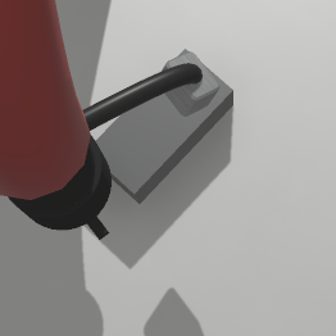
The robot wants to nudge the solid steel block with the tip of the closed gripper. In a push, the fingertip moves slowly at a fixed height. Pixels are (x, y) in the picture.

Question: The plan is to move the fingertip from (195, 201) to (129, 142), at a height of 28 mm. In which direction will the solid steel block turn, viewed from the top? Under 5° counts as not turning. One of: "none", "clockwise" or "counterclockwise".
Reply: clockwise
